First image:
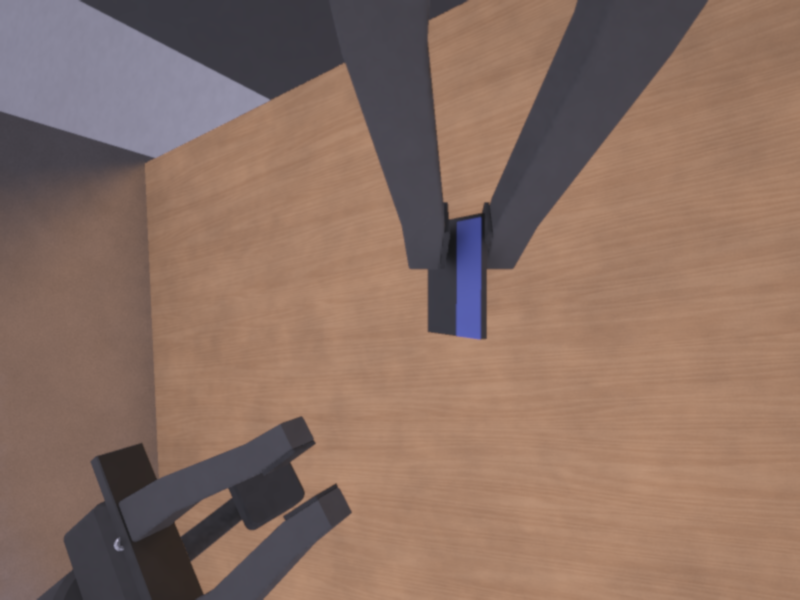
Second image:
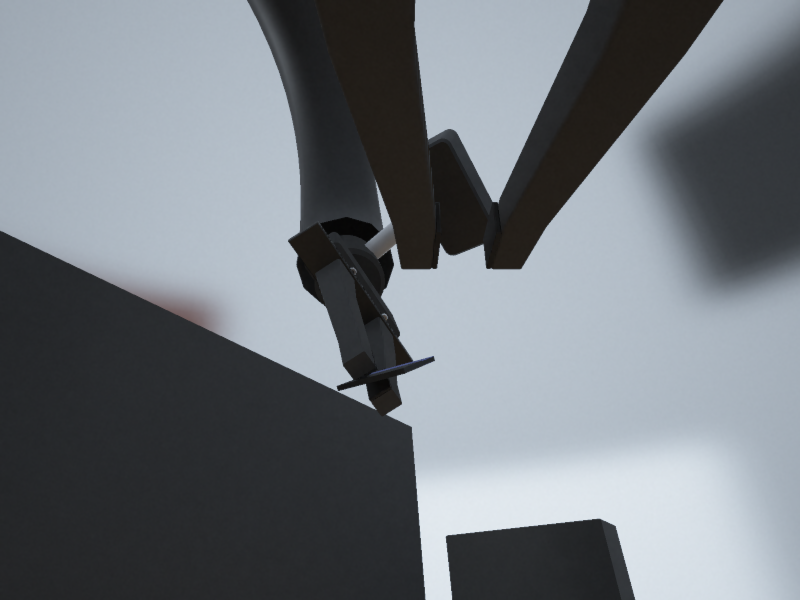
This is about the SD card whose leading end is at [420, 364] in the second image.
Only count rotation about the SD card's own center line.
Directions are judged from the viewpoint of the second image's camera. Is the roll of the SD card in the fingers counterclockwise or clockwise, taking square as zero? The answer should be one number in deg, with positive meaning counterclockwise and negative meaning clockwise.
-31
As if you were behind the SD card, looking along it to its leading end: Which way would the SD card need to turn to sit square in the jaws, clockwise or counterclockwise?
clockwise
